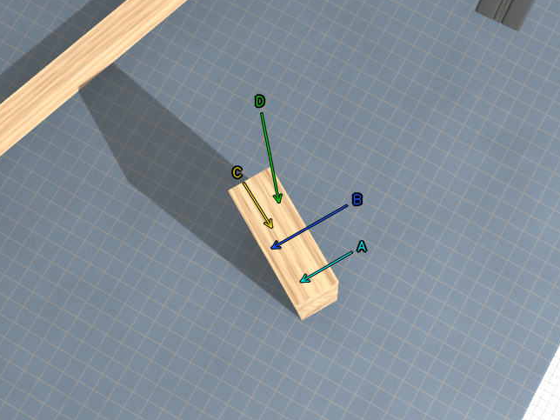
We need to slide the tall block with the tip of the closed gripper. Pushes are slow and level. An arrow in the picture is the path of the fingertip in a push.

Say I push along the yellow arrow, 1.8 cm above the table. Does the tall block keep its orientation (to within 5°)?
Yes.
